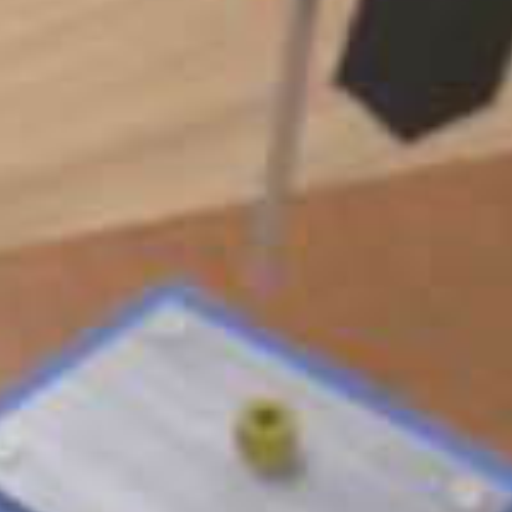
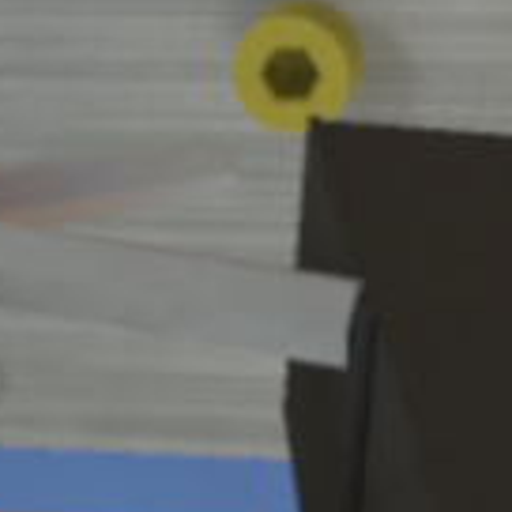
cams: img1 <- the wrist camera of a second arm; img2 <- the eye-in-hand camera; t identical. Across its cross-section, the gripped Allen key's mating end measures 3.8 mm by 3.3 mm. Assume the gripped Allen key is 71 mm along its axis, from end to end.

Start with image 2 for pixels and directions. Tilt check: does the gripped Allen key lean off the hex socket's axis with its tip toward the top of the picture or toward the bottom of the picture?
down
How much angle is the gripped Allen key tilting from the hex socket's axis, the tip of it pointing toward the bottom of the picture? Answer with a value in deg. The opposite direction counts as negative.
14
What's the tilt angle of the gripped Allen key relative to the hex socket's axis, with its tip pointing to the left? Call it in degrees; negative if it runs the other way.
-1
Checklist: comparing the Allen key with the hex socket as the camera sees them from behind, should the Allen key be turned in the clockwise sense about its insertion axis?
No
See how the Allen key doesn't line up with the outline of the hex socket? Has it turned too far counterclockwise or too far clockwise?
clockwise
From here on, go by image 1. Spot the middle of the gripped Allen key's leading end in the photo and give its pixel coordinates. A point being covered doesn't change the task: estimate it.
(260, 293)
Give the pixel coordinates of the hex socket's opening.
(266, 416)
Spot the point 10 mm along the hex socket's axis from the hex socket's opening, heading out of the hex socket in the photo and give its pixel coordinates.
(265, 362)
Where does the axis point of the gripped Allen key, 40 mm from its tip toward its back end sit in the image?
(302, 15)
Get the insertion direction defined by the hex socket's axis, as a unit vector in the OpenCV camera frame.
[0.00, 0.78, 0.63]
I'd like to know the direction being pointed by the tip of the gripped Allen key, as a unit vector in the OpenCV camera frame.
[-0.14, 0.87, 0.47]
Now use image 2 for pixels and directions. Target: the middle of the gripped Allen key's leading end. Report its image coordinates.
(212, 167)
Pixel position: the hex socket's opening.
(289, 75)
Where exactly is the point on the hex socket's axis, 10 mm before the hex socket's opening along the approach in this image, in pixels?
(259, 111)
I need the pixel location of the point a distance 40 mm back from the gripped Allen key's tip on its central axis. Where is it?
(18, 197)
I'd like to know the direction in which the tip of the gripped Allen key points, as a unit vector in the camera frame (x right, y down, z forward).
[0.28, 0.11, 0.95]
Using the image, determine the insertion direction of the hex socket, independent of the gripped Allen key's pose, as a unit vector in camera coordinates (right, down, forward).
[0.26, -0.13, 0.96]
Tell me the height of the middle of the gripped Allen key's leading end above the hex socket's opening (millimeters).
22.2 mm
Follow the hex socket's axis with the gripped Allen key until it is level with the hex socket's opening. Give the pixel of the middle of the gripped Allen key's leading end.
(285, 80)
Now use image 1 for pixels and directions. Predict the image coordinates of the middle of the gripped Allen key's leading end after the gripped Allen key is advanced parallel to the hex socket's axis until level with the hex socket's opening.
(262, 416)
